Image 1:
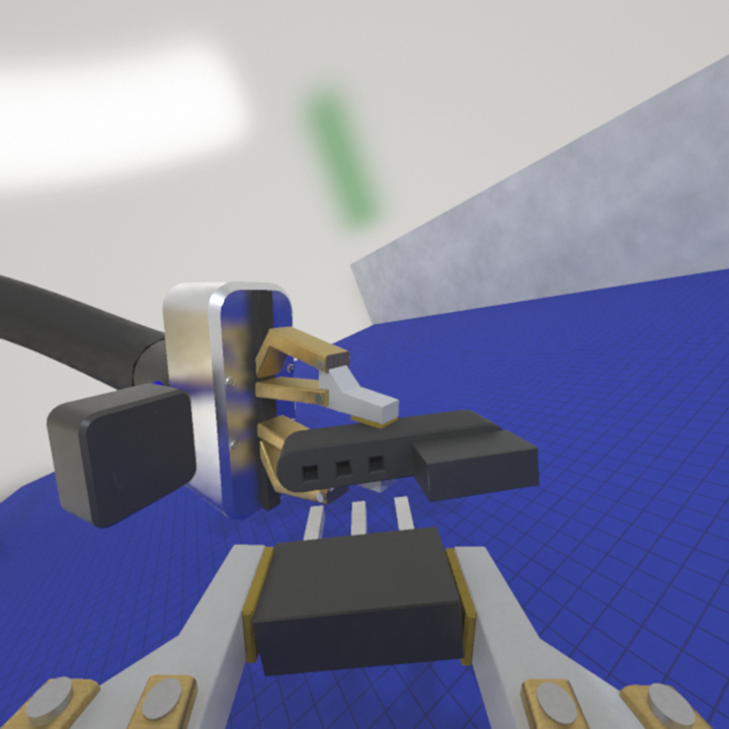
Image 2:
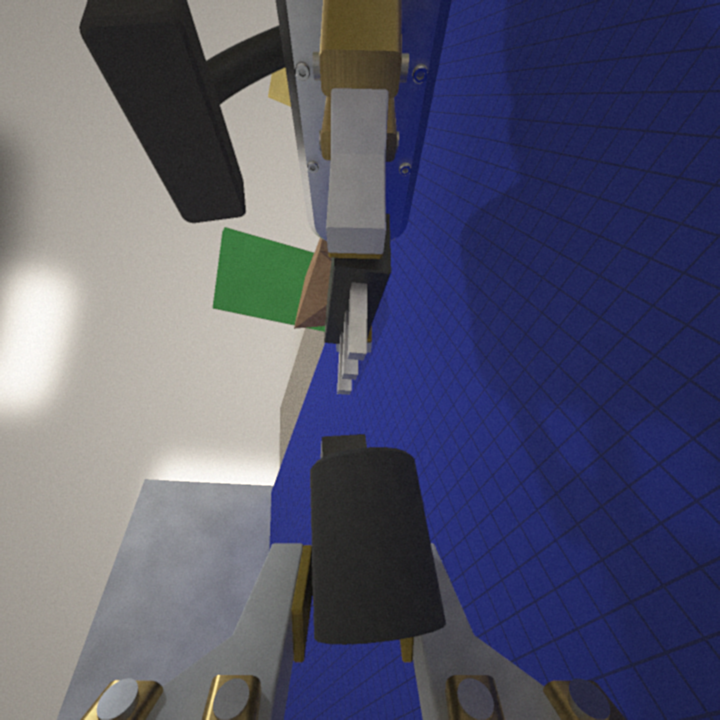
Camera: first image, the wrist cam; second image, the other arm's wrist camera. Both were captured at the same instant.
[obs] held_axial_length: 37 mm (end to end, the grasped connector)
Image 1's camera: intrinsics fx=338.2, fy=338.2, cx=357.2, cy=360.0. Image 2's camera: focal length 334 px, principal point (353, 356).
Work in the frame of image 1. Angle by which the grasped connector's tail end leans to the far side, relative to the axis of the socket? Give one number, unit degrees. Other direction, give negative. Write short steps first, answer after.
Leading end at (359, 507)
30 mm back along its center line: (359, 604)
If it were straight, that would be at (377, 587)
The difference has a component of 13.4 px to the far side
At about 4.58 px/mm, that's 13.4 / 4.58 = 2.9 mm
Its tail end leans asin(2.9 / 30) = 6° that way, so its leading end points to the near side
Final answer: 6

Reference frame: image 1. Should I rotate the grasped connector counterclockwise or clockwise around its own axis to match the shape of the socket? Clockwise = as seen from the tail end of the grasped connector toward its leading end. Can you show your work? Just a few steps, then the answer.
Across its leading end, its midline runs from (311, 512) to (407, 502)
Matched to the socket, that would run from (311, 510) to (407, 503)
So it's rolled about 2° counterclockwise
Final answer: clockwise

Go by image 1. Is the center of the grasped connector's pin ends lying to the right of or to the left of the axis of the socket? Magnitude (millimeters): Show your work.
Leading end at (359, 507), socket at (344, 469)
Gap along the axis ≈ 25.7 mm
Pushed straight in, it lands at (351, 469)
Its miss has a component of 6.7 px right
Scale that way ≈ 2.79 px/mm
Offset = 6.7 / 2.79 = 2.4 mm
Final answer: 2.4 mm right

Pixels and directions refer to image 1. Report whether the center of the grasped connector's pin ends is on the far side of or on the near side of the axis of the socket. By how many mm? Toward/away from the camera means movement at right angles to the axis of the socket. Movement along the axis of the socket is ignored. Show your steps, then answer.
Image 1: leading end at (359, 507), socket at (344, 469)
Image 2: leading end at (349, 376), socket at (360, 482)
Let g be the gap along the axis, d the offset away from image 1's camera, and s the offset to the right in image 1
s ≈ 2.4 mm
In image 1 it looks 11.0 mm out along the axis: 0.41 g + 0.91 d - 0.02 s = 11.0
In image 2 it looks 24.7 mm out along the axis: 0.98 g - 0.04 d - 0.19 s = 24.7
Solving: g = 25.7 mm, d = 0.6 mm
Final answer: 0.6 mm to the far side

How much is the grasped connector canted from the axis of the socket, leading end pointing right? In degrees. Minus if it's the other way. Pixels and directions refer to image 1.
8

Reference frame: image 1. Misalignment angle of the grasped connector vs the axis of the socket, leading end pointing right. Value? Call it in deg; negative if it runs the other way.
8

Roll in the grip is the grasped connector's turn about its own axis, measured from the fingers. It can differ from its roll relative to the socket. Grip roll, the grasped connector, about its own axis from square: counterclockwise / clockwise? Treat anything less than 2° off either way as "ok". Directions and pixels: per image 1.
counterclockwise
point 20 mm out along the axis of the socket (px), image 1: (349, 497)
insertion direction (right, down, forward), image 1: [-0.11, -0.10, 0.99]
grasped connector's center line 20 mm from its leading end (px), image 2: (351, 308)
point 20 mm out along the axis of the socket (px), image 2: (351, 393)
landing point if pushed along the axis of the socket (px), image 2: (360, 485)

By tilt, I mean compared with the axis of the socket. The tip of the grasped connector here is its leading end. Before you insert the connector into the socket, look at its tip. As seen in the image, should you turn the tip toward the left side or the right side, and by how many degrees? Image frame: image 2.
The right side, 7 degrees
